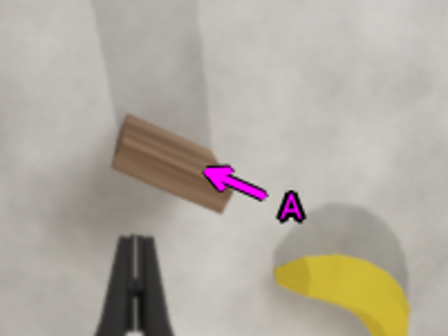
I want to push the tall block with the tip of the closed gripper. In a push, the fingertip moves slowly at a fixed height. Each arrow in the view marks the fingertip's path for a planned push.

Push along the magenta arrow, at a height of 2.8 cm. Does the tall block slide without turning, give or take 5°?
Yes
